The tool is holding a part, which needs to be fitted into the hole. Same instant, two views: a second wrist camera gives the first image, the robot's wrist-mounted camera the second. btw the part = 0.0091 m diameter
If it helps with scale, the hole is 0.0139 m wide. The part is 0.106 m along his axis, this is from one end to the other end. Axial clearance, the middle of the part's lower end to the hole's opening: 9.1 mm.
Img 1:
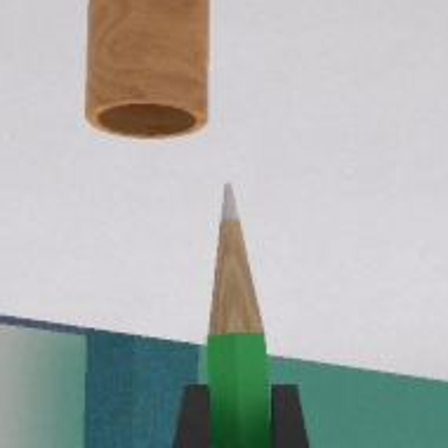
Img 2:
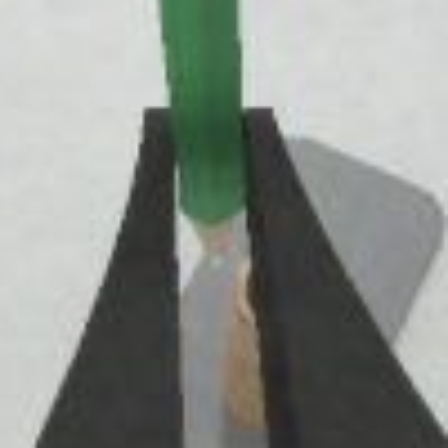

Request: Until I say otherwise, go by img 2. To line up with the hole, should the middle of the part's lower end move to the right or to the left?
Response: Right
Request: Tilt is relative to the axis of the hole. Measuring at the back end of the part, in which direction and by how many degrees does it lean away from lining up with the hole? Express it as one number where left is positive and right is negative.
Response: +3°
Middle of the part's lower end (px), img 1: (227, 183)
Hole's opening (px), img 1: (146, 120)
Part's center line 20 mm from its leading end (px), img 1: (235, 326)
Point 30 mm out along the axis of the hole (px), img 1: (143, 332)
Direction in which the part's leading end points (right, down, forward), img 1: [-0.06, -0.98, 0.20]
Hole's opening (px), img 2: (294, 289)
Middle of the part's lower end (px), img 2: (216, 264)
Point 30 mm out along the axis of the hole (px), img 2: (312, 197)
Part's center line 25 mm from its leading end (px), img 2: (210, 182)
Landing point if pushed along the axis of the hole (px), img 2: (214, 289)
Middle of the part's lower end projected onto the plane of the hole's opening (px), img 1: (228, 121)
